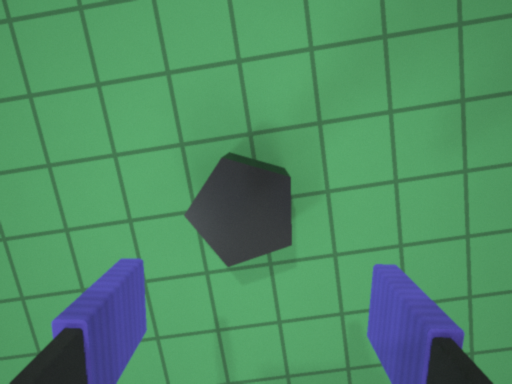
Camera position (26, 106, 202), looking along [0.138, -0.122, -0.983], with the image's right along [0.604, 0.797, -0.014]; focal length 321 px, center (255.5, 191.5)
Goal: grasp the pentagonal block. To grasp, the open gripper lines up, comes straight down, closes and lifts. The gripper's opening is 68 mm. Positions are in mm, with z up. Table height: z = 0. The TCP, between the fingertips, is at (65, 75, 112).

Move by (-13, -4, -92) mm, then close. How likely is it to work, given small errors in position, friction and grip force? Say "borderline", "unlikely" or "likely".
likely

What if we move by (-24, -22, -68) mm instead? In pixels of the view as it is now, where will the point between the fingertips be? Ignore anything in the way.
(196, 219)

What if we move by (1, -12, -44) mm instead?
(238, 265)

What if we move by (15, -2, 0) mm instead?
(282, 338)

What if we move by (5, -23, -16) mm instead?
(215, 320)

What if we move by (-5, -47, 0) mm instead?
(132, 368)

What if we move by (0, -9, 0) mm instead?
(234, 314)

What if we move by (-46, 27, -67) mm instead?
(244, 124)
